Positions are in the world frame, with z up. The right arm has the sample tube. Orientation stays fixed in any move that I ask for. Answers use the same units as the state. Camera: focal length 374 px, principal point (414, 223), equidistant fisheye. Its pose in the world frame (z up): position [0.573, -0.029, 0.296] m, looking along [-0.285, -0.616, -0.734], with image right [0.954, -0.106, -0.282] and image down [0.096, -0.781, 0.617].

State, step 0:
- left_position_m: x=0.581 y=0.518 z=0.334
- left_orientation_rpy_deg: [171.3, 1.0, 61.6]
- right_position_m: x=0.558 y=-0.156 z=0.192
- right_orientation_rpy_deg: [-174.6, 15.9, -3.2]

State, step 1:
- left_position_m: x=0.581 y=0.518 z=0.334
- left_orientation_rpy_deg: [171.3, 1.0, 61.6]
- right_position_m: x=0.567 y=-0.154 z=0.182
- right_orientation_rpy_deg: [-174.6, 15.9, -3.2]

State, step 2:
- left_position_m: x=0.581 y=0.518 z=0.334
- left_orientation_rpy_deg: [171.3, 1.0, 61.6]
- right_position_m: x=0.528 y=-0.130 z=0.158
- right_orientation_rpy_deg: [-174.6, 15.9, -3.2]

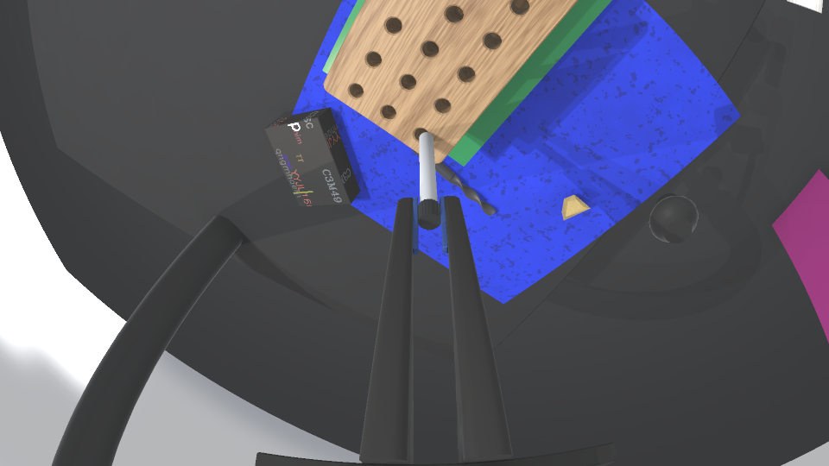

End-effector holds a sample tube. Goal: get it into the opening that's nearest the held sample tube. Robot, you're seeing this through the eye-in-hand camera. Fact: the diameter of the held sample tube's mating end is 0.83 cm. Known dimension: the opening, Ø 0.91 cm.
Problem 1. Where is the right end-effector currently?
x=0.528 y=-0.130 z=0.158
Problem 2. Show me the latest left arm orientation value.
[171.3, 1.0, 61.6]
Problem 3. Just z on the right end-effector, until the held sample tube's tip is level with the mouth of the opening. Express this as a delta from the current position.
x=0.000 y=0.000 z=-0.001
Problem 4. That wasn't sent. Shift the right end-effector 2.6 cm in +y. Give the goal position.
x=0.528 y=-0.104 z=0.158
